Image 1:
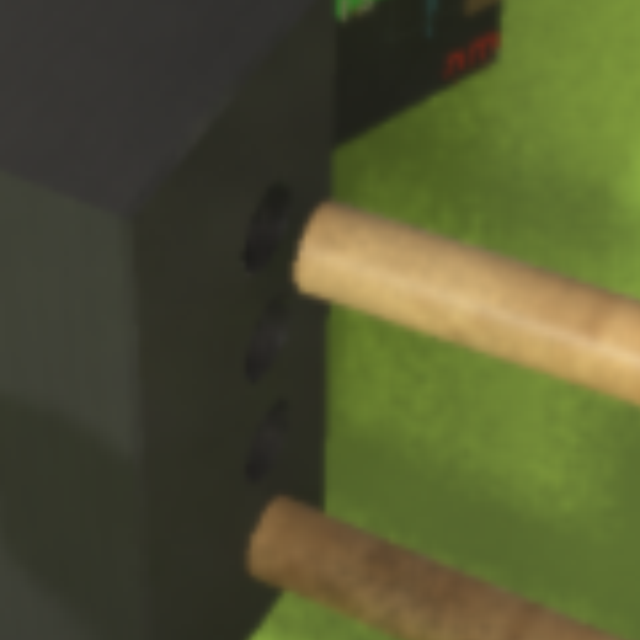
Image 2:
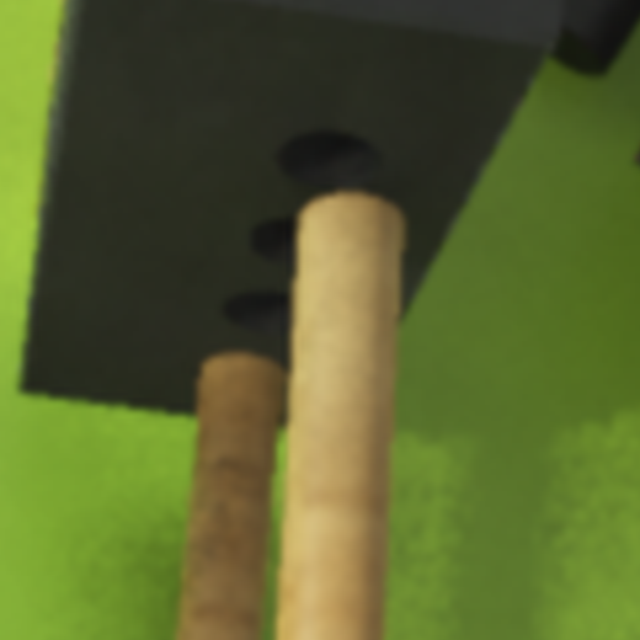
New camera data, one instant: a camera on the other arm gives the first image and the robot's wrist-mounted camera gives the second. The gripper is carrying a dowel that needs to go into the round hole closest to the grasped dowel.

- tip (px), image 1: (318, 246)
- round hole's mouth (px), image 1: (267, 226)
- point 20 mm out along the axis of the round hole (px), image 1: (543, 330)
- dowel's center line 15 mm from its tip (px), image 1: (524, 314)
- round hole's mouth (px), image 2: (328, 160)
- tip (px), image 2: (351, 222)
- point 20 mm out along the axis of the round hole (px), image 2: (303, 456)
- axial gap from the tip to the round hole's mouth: 2.6 mm
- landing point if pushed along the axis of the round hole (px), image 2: (354, 184)
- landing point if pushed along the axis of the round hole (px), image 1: (283, 233)
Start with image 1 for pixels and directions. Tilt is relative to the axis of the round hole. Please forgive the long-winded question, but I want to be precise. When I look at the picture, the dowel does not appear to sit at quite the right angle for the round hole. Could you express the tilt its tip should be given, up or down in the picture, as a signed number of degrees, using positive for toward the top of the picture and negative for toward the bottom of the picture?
+2.3°
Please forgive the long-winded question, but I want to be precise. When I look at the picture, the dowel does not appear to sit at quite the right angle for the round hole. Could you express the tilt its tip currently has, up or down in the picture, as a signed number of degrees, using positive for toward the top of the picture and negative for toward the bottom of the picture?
-2.3°
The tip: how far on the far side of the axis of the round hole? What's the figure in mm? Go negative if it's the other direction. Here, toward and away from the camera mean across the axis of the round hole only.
3.3
